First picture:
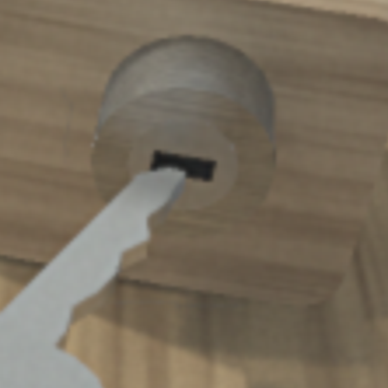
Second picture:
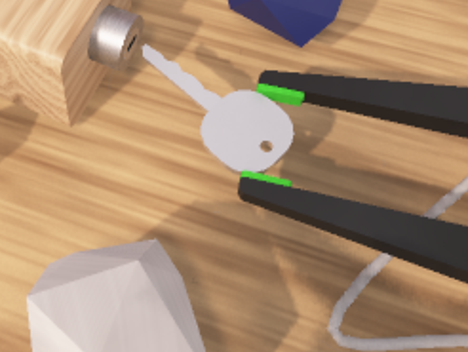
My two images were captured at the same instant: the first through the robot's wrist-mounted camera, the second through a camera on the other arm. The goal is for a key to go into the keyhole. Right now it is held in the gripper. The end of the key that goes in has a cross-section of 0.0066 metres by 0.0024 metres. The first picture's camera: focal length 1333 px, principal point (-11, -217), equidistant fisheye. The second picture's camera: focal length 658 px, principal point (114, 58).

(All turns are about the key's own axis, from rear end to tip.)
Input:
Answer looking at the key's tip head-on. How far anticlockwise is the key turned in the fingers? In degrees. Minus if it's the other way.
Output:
1
